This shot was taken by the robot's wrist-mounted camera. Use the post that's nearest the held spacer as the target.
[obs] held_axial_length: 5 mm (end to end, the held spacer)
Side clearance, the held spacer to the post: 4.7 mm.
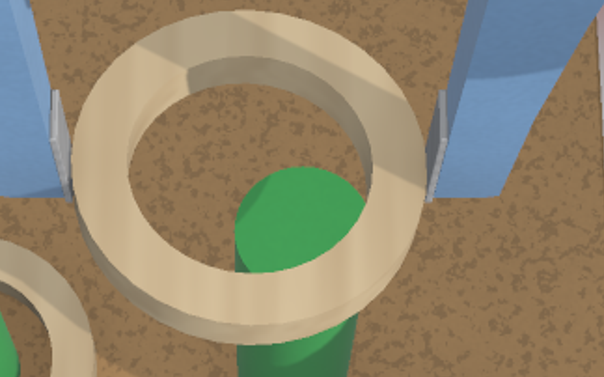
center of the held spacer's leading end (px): (247, 187)
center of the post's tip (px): (303, 230)
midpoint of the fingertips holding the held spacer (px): (248, 178)
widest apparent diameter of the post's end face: 138 px
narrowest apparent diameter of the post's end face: 128 px
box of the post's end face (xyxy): [235, 167, 371, 294]
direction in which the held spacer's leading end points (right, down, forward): [-0.06, 0.33, 0.94]
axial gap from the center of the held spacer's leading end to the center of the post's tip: 8.2 mm
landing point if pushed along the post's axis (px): (247, 220)
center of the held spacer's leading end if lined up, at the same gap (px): (306, 197)
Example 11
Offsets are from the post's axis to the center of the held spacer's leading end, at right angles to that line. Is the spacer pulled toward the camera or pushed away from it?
pushed
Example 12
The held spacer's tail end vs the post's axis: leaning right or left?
right
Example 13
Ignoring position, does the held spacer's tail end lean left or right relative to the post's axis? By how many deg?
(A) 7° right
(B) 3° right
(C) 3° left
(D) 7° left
B
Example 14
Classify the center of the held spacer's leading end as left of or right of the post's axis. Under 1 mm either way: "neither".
left
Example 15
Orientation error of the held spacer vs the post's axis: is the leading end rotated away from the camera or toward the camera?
toward
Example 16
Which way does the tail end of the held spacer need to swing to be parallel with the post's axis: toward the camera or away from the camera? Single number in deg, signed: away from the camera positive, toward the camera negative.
-5
